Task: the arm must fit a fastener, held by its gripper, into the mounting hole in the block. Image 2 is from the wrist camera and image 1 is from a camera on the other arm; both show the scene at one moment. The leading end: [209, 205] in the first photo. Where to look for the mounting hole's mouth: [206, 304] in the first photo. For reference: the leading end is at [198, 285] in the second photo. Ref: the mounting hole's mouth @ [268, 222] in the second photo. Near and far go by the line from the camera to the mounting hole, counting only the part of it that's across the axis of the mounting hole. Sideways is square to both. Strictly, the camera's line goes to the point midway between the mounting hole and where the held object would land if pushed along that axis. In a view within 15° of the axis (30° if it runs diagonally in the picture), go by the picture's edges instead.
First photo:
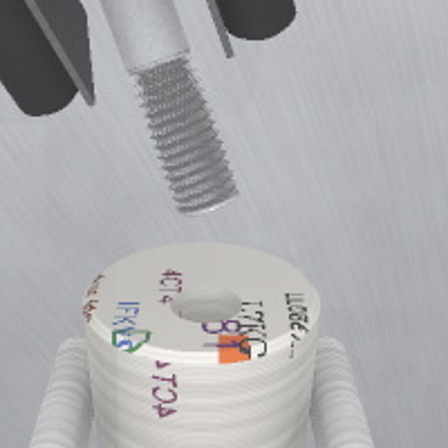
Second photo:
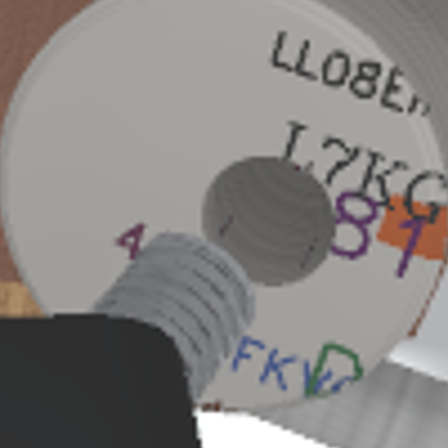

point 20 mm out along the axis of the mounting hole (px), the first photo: [206, 182]
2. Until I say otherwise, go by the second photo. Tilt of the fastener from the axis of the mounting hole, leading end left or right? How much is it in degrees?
right, 5°
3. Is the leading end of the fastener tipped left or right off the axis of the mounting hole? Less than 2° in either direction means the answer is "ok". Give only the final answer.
right
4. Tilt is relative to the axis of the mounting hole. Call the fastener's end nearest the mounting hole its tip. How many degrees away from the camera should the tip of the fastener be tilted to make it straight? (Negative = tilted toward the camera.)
20°
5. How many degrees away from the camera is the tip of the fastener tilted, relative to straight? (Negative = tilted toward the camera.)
-20°
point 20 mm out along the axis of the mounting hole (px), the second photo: [208, 325]
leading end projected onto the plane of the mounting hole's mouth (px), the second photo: [245, 208]
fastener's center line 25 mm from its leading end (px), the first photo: [152, 44]
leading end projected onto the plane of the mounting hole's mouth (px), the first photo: [209, 297]
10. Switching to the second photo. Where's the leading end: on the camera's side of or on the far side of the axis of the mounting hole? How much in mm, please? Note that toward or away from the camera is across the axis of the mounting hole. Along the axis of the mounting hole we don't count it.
0.0 mm
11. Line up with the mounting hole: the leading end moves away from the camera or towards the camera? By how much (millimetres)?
0.0 mm
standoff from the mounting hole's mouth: 15.7 mm
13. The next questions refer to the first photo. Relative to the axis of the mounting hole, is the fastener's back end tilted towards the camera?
no
